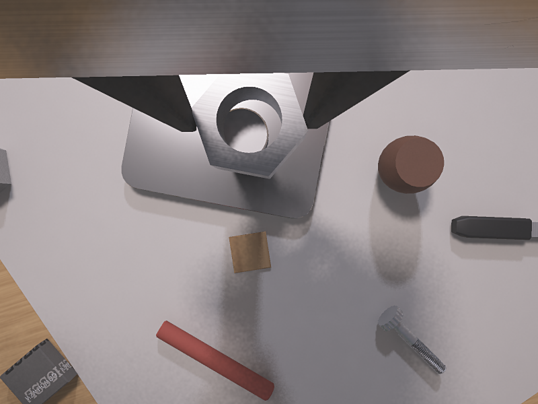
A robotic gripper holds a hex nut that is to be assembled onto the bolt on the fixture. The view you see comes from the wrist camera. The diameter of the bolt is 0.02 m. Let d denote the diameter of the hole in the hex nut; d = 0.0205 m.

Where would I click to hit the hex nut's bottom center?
[252, 129]
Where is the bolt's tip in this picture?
[241, 134]
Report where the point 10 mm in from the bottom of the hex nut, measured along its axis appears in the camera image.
[250, 123]
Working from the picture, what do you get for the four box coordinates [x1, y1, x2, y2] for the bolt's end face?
[216, 108, 266, 159]
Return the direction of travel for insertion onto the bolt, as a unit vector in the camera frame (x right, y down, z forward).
[-0.03, 0.00, 1.00]
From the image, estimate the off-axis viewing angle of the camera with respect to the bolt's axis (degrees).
9
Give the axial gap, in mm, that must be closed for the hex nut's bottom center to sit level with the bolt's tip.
Unclear from nearly end-on: about 0 to 10 mm. A side view would settle it.
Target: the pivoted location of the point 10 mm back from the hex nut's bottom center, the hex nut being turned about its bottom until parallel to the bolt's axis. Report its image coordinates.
[252, 123]
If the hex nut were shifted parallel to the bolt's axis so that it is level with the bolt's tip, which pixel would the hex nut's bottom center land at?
[252, 130]
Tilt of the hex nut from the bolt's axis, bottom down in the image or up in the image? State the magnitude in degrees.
0 degrees
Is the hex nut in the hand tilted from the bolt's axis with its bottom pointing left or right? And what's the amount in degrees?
3 degrees right
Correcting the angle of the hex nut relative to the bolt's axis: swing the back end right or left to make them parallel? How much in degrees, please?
3 degrees right
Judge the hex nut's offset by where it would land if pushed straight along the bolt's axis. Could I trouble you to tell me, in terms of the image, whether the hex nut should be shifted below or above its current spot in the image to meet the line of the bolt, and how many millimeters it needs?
Below, 1.4 mm
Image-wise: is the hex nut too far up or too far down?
Too far up
